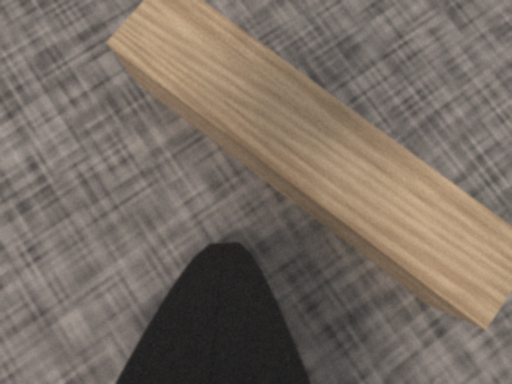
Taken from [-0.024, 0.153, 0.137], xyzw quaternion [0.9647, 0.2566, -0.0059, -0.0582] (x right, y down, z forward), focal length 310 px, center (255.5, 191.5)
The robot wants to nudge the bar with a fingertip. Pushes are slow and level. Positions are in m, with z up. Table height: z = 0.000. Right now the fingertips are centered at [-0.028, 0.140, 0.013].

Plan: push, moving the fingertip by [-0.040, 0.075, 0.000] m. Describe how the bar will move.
It slides, and turns clockwise by about 25° (seen from above).
